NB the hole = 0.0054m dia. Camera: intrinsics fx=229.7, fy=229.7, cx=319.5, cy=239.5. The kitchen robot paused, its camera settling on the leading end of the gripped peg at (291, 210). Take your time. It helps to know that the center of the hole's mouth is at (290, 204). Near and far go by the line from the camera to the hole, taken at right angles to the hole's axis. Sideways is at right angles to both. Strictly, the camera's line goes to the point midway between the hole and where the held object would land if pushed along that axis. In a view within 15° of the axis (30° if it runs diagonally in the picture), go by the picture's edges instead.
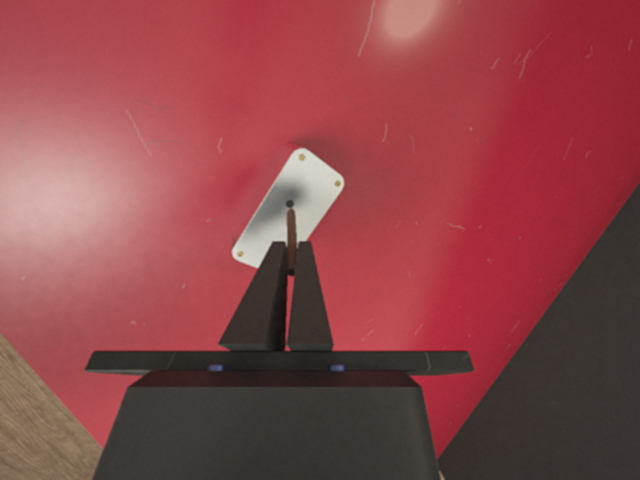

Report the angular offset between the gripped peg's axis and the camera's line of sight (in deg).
32°
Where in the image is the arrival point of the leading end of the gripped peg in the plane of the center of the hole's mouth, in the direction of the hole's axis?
(287, 204)
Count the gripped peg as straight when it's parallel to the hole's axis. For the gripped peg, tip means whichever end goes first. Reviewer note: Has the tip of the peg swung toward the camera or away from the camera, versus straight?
The tip has swung 4° toward the camera.
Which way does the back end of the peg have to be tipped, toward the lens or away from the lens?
Toward the lens
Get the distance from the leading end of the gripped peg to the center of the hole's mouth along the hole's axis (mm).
10.1 mm
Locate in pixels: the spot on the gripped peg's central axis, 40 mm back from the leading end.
(292, 258)
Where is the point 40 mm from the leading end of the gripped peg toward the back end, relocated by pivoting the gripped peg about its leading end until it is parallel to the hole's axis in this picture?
(310, 244)
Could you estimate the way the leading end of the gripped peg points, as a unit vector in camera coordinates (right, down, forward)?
[-0.11, -0.63, 0.77]
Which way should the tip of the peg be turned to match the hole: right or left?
Left
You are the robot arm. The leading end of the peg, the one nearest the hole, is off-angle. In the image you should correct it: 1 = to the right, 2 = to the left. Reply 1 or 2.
2
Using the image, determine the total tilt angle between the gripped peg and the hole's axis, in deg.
15°
